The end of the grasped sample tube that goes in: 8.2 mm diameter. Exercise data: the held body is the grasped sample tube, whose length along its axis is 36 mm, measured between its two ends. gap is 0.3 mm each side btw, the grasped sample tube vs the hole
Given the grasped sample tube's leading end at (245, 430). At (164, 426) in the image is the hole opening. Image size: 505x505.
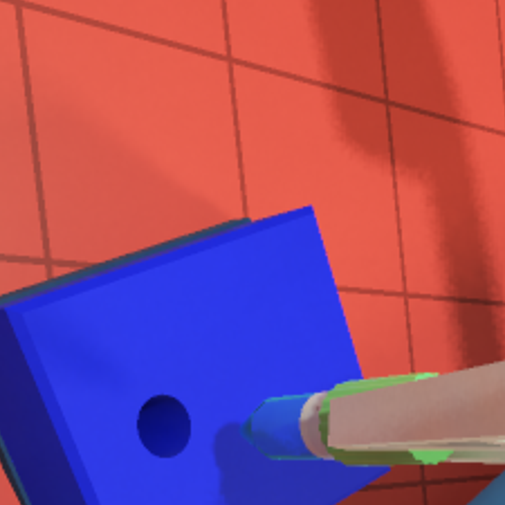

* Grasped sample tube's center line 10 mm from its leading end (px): (288, 427)
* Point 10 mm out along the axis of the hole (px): (207, 424)
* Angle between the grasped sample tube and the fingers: 3.4°
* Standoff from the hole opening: 9 mm
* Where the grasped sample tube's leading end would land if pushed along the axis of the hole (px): (205, 432)
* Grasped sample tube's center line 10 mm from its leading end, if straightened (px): (292, 428)
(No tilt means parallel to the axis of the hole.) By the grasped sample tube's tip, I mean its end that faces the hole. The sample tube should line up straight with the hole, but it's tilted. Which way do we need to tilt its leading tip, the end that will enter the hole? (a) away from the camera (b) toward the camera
b
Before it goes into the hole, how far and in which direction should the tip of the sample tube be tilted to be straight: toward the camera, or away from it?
3.4° toward the camera
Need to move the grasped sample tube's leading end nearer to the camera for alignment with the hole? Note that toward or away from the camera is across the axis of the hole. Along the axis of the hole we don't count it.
Yes
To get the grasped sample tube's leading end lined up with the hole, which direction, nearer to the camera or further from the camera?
Nearer
